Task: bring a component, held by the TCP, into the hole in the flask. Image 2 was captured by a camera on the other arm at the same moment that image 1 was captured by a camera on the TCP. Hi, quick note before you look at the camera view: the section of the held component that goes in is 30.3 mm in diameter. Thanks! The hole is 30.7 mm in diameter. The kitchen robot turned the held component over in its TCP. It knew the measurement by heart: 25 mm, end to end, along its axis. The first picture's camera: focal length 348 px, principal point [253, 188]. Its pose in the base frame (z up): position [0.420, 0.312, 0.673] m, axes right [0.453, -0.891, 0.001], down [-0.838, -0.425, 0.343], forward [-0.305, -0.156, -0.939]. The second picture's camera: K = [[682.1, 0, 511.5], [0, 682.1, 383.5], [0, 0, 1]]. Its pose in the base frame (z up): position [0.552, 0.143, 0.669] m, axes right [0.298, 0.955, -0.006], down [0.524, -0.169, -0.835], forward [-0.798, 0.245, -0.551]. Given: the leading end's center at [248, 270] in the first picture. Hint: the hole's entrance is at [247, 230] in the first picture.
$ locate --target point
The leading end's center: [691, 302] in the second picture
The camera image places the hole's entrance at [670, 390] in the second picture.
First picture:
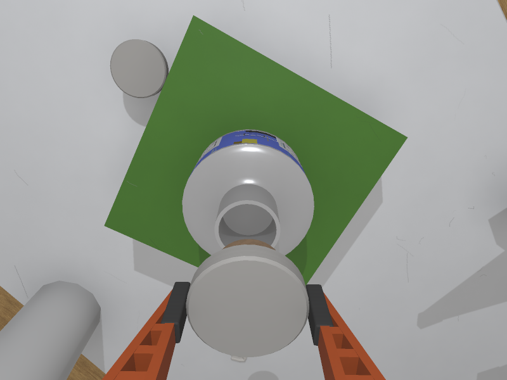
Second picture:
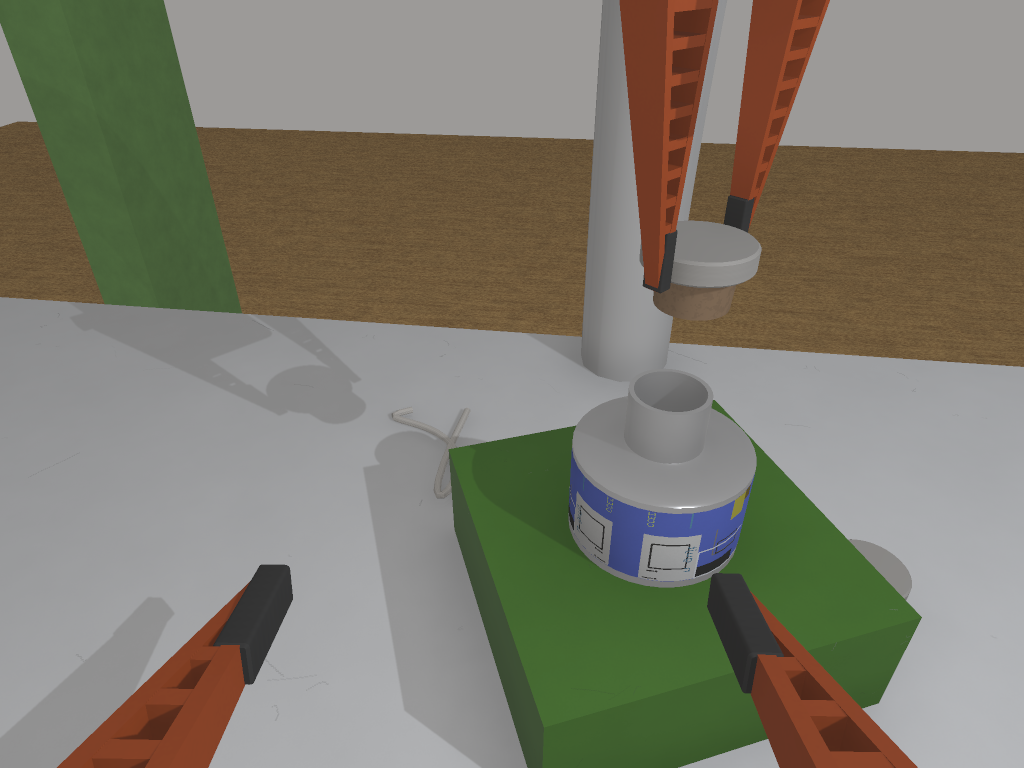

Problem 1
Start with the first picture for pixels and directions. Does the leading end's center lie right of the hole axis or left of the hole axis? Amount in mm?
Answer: right, 1.0 mm
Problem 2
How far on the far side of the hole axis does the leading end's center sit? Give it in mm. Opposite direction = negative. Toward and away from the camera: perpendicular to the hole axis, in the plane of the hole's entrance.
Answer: -3.9
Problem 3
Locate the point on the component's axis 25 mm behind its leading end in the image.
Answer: [247, 311]
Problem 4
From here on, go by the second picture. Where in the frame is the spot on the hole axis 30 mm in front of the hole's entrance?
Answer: [680, 328]
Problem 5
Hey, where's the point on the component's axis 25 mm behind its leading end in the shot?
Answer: [700, 240]
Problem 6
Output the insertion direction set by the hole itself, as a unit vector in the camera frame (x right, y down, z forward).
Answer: [0.01, 0.83, 0.55]
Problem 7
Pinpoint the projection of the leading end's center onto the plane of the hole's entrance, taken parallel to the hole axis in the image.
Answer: [676, 395]
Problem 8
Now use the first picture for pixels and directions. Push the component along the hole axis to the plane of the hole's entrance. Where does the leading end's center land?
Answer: [249, 224]
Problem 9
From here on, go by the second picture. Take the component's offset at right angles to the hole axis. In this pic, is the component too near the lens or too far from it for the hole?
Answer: Too near
